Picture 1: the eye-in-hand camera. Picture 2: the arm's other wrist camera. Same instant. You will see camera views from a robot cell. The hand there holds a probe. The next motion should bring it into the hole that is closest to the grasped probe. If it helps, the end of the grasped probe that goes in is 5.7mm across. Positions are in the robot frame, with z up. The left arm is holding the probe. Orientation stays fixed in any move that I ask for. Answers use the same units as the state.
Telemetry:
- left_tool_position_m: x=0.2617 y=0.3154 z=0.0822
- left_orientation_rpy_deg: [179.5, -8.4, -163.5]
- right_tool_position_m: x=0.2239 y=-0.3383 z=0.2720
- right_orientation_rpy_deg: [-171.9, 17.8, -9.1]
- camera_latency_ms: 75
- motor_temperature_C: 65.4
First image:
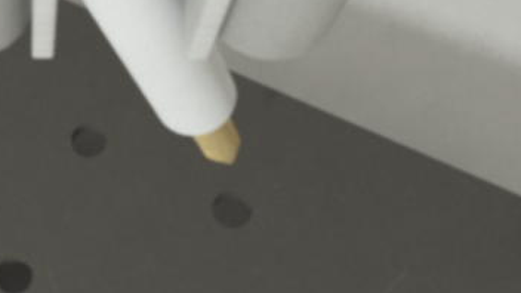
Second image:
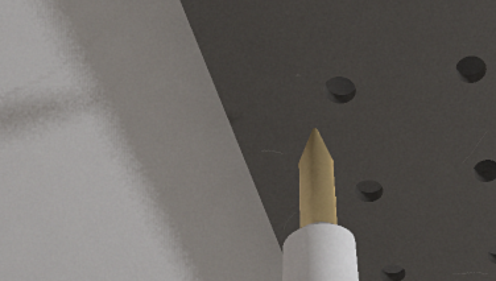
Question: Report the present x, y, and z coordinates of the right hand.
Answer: x=0.2239 y=-0.3383 z=0.2720
